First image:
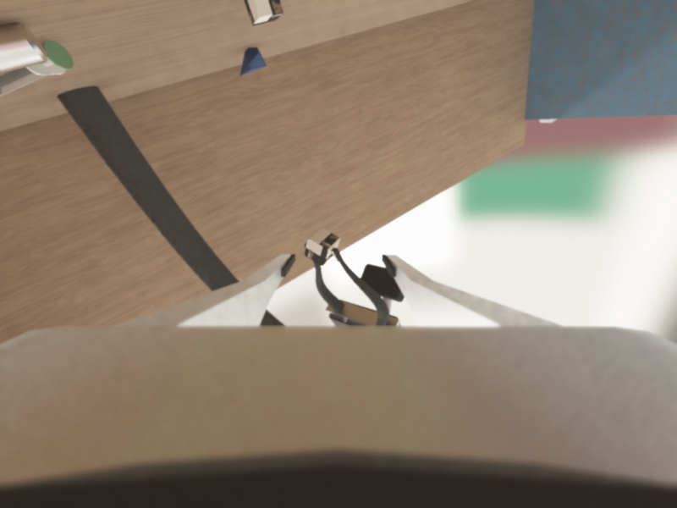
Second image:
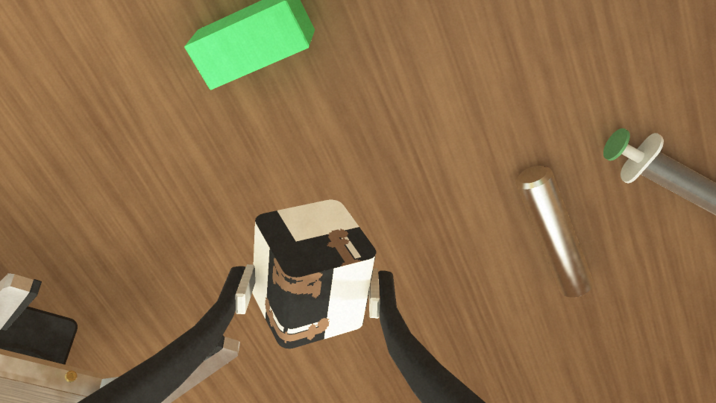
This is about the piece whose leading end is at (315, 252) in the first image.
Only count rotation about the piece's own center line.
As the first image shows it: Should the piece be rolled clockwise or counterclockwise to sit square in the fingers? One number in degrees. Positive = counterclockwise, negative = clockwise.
+27
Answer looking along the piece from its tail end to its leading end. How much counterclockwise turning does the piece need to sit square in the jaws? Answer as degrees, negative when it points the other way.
-27
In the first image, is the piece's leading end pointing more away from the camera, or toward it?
Toward
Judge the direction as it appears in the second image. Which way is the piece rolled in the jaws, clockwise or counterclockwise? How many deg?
Counterclockwise, 27 deg
